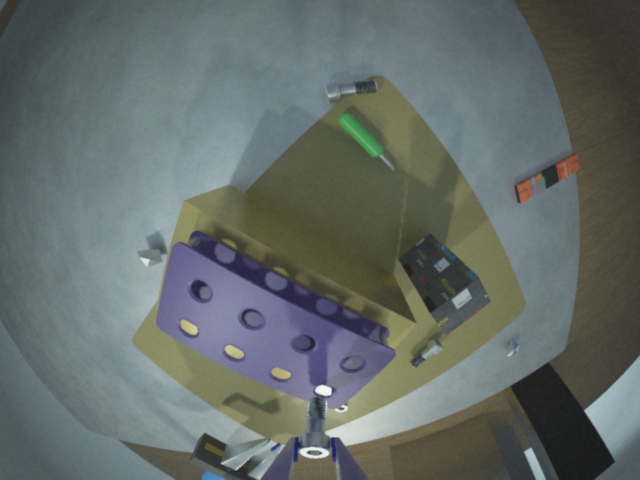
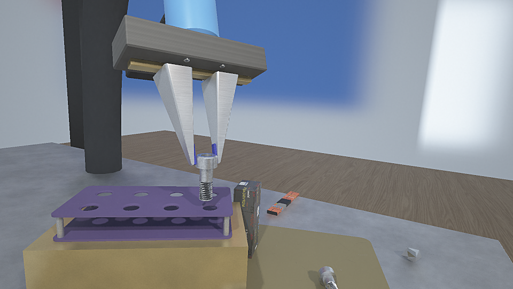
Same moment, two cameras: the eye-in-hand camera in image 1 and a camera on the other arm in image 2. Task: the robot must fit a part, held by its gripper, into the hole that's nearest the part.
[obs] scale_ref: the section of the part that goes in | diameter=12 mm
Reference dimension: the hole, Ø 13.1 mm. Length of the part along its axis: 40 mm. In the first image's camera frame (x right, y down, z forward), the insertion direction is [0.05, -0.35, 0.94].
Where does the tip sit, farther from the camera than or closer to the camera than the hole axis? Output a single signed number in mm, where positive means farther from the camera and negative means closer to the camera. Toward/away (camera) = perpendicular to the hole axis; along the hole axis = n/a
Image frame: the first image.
0.4

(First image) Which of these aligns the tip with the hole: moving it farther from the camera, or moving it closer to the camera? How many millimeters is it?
Closer, 0.4 mm

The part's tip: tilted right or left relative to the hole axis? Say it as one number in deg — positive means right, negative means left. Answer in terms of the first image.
0

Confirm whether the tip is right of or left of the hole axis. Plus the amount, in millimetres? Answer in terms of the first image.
Left, 4.6 mm
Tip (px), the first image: (317, 401)
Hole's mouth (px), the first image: (325, 391)
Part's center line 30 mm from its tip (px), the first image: (315, 439)
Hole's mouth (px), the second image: (209, 206)
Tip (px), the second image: (205, 198)
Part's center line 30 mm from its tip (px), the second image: (206, 166)
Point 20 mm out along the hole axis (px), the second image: (210, 185)
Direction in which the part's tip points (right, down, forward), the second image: [-0.05, 0.98, 0.18]
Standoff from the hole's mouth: 8.4 mm
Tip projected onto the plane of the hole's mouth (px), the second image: (205, 207)
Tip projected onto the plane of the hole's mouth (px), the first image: (318, 392)
